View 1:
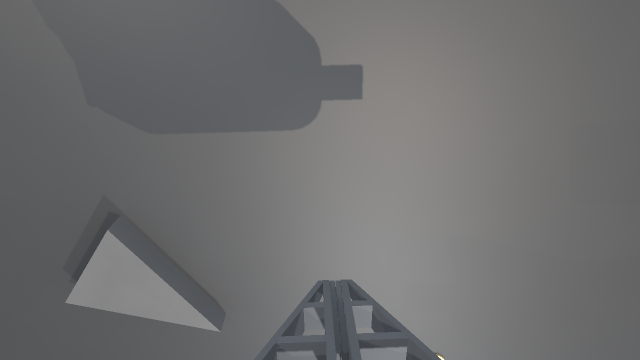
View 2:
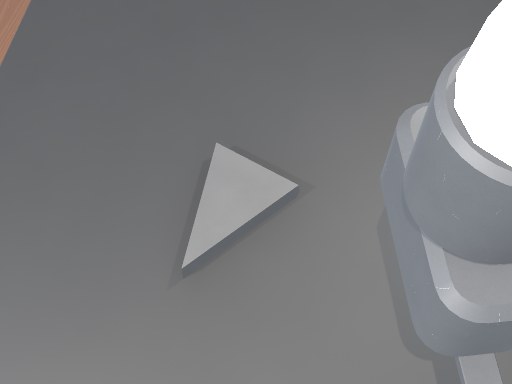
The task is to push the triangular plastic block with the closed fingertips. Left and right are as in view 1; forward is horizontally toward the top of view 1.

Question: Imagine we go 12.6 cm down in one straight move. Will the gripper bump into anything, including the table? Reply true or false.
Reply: true
